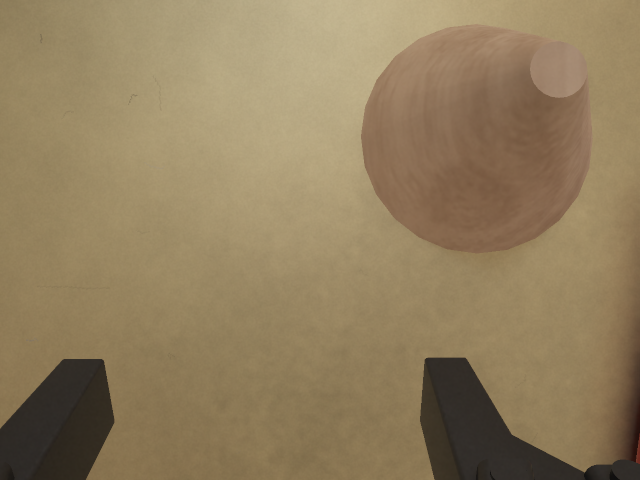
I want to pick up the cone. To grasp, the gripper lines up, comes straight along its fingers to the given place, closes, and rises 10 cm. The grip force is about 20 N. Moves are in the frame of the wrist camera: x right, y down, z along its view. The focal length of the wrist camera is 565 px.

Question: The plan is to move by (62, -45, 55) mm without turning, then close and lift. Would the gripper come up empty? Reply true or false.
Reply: true

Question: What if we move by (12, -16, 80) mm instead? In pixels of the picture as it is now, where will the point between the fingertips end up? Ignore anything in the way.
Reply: (327, 275)
